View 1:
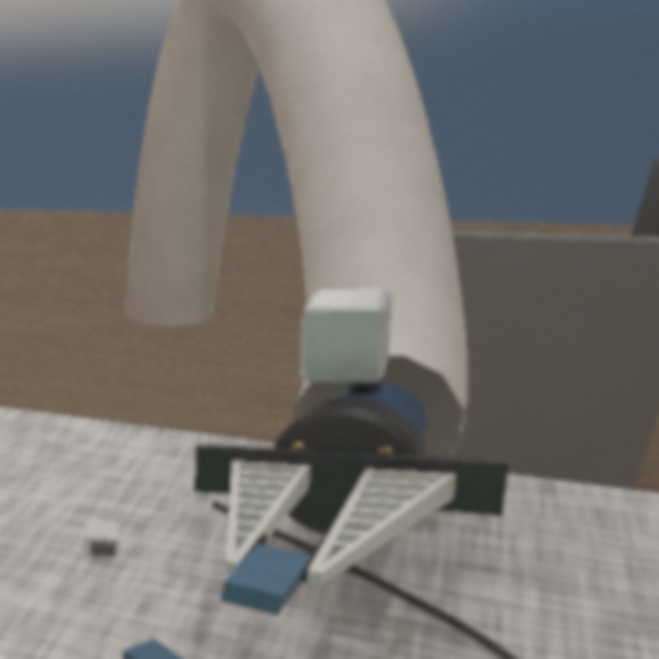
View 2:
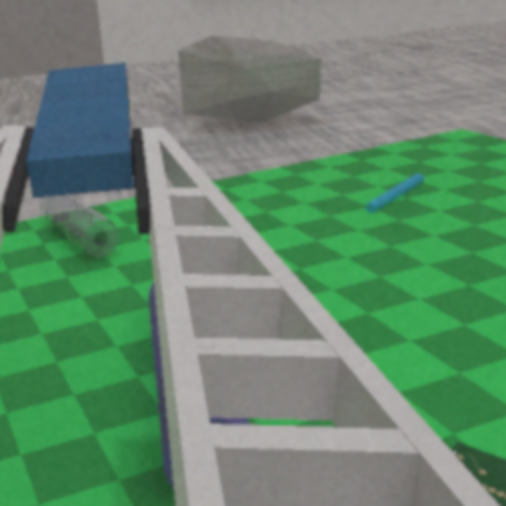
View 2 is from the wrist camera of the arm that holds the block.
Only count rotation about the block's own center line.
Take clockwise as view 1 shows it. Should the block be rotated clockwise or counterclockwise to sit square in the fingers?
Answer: Counterclockwise

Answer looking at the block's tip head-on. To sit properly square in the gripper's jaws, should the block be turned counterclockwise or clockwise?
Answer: Counterclockwise

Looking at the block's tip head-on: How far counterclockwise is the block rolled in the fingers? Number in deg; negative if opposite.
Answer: -7.1
